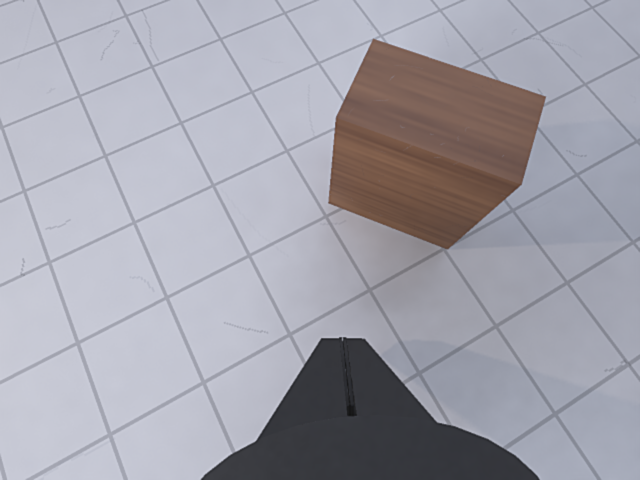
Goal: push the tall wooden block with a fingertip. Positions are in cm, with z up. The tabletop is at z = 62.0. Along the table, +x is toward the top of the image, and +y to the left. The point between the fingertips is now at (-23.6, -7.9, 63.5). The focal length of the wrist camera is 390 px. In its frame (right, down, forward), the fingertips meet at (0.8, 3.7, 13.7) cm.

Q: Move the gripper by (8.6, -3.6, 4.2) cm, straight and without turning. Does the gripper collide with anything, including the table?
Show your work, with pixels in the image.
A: Path of the gripper's tip: (342, 345) to (459, 60)
Height above the table: 1.5 cm to 5.6 cm
After 5.5 cm, a finger hits the tall wooden block at (426, 190).
Answer: Yes

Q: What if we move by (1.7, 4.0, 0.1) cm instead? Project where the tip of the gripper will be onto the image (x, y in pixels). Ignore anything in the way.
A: (231, 297)

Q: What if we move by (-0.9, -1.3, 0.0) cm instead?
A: (380, 370)
